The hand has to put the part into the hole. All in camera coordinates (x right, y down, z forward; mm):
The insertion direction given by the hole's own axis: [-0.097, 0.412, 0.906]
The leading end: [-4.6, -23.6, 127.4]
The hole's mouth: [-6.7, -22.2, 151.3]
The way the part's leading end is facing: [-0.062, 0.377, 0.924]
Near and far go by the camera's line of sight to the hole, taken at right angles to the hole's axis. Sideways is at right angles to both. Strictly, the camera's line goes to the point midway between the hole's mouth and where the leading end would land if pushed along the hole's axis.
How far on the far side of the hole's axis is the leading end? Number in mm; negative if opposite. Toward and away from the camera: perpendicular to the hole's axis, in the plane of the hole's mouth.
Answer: -8.6

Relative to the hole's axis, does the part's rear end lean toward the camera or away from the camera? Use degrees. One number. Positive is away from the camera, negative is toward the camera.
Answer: -2

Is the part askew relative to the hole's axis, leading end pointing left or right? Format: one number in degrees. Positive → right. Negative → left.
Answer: +2
